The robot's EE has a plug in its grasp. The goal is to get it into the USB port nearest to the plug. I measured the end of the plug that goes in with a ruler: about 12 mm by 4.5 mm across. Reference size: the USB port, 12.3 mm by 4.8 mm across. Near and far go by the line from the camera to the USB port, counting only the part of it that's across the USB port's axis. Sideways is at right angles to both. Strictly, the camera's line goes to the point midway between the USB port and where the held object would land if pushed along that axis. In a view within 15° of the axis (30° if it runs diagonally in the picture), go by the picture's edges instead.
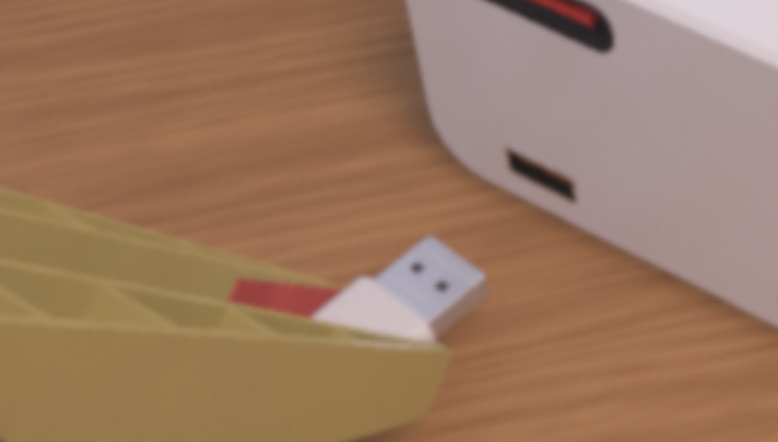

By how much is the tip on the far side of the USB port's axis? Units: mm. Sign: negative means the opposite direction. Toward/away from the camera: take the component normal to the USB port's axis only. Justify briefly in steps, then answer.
Tip at (459, 264), USB port at (541, 175)
Gap along the axis ≈ 19.9 mm
Pushed straight in, it lands at (541, 178)
Its miss has a component of 2.3 px away from the camera
Scale that way ≈ 3.3 px/mm
Offset = 2.3 / 3.3 = 0.7 mm
Answer: 0.7
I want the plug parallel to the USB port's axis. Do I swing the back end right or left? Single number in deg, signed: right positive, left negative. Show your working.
Tip at (459, 264)
10 mm back along its center line: (410, 304)
If it were straight, that would be at (417, 309)
The difference has a component of 8.1 px left
At about 6.97 px/mm, that's 8.1 / 6.97 = 1.2 mm
Its back end leans asin(1.2 / 10) = 7° that way, so its tip points right
Answer: 7
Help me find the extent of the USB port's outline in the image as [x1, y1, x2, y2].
[507, 148, 575, 202]
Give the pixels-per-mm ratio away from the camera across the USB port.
3.3
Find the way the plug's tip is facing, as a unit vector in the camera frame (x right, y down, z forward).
[0.68, -0.62, 0.38]
